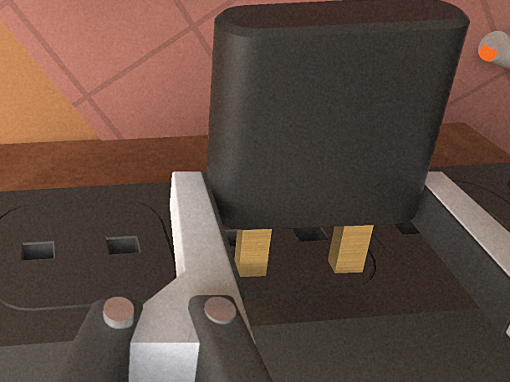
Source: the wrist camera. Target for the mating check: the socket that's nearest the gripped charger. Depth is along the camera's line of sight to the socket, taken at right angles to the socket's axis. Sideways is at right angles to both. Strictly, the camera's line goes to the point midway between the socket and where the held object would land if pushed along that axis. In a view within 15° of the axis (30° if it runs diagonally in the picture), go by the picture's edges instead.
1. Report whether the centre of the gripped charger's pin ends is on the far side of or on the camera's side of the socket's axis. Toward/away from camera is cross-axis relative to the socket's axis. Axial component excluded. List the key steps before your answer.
Leading end at x=296, y=269, socket at x=270, y=235
Gap along the axis ≈ 5.3 mm
Pushed straight in, it lands at x=293, y=286
Its miss has a component of 42.0 px towards the camera
Scale that way ≈ 2.7 px/mm
Offset = 42.0 / 2.7 = 15.6 mm
Final answer: Camera's side

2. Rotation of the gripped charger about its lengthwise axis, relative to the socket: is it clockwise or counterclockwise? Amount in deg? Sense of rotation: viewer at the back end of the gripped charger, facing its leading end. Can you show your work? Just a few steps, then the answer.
Across its leading end, its midline runs from x=235, y=271 to x=358, y=267
Matched to the socket, that would run from x=237, y=276 to x=355, y=262
So it's rolled about 5° clockwise
Final answer: Clockwise, 5 deg

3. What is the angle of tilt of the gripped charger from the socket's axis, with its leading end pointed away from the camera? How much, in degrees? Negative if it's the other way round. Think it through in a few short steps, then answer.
If it were straight, the gripped charger would be seen about 48° from end-on
It's seen about 46° from end-on
Its back end leans 48 - 46 = 2° towards the camera, so its leading end points away from the camera
Final answer: +2

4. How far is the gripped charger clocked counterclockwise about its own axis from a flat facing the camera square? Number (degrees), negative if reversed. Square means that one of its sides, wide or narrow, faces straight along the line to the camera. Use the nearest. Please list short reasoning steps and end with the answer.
Across its leading end, its midline runs from x=235, y=271 to x=358, y=267
Square to the camera, that would run from x=235, y=252 to x=364, y=287
So it's rolled about 25° counterclockwise
Final answer: +25

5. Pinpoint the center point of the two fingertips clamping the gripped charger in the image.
x=304, y=189

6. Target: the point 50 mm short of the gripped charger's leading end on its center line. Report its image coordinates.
x=328, y=77

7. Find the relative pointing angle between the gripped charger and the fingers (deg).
89 deg

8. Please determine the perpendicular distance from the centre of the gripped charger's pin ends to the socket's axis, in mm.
17.4 mm
